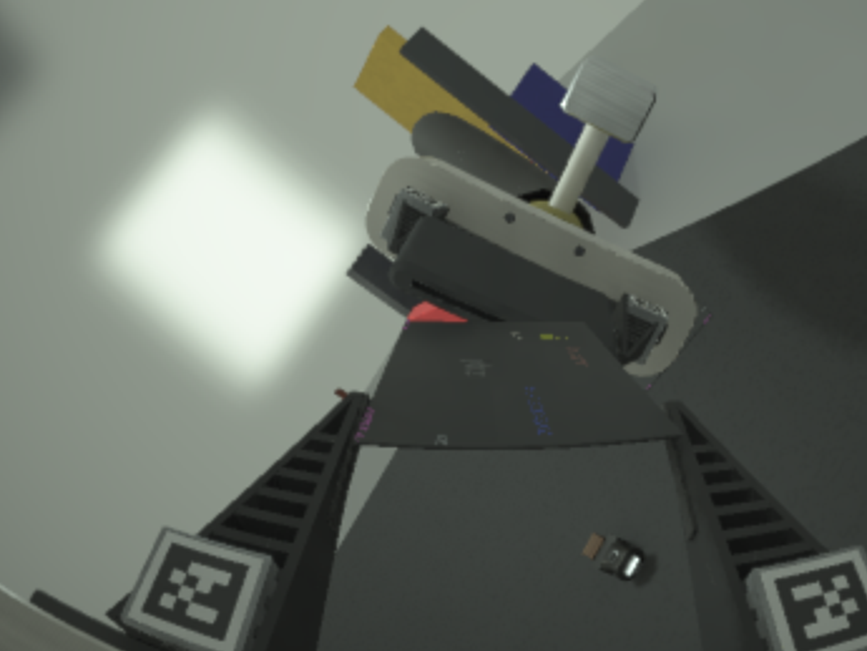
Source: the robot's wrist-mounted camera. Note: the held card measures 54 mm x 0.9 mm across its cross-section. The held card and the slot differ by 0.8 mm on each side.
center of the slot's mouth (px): [493, 320]
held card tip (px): [495, 323]
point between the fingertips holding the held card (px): [515, 410]
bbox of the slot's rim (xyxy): [411, 280, 574, 355]
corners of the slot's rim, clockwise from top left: [413, 280], [574, 349], [570, 355], [411, 286]
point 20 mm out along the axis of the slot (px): [486, 357]
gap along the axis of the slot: 5.4 mm
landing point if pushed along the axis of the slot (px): [496, 314]
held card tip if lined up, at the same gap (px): [491, 329]

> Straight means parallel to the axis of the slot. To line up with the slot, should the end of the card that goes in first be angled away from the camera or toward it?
toward

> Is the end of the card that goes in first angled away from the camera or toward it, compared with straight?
away

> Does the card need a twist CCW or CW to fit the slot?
It needs a 24° twist CW.

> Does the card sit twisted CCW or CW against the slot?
It sits twisted 24° CCW.

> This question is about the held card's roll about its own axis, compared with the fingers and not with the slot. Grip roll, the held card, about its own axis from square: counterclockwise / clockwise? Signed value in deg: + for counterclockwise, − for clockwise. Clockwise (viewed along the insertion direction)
+1
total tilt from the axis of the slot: 21°
